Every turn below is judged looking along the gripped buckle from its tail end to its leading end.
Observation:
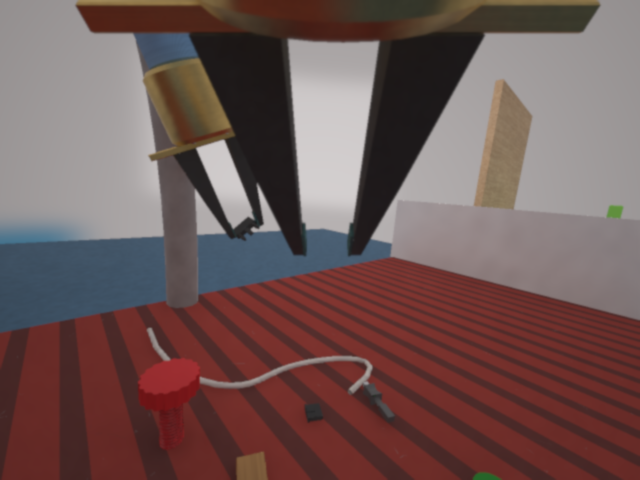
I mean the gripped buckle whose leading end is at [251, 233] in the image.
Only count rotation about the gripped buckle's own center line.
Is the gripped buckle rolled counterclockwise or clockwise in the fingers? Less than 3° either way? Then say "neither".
clockwise
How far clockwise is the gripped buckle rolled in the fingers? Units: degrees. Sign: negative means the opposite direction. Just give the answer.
17
